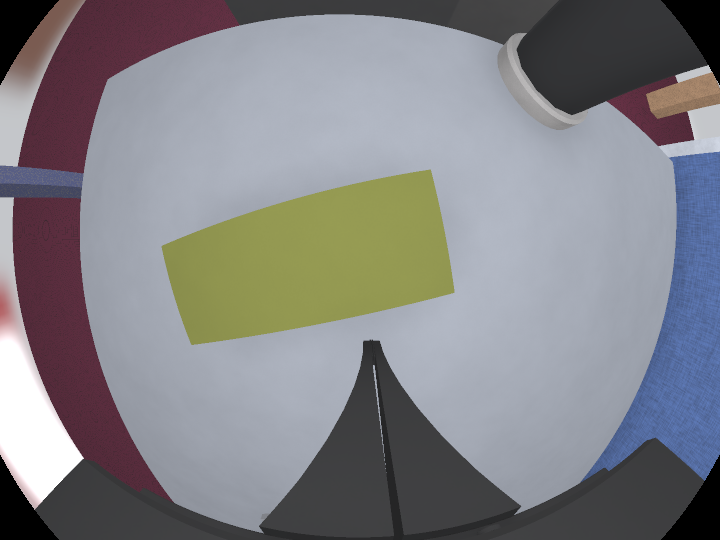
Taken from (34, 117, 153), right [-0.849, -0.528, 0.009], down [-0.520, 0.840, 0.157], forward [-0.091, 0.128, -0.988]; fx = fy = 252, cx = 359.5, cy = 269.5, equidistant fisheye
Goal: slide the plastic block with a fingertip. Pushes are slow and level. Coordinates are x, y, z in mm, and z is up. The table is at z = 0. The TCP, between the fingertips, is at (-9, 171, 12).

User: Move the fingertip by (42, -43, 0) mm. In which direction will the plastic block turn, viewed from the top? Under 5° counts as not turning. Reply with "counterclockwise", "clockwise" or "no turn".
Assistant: counterclockwise

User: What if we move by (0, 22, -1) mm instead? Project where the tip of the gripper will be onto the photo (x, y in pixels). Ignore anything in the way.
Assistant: (353, 368)

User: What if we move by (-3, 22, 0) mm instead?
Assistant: (356, 371)
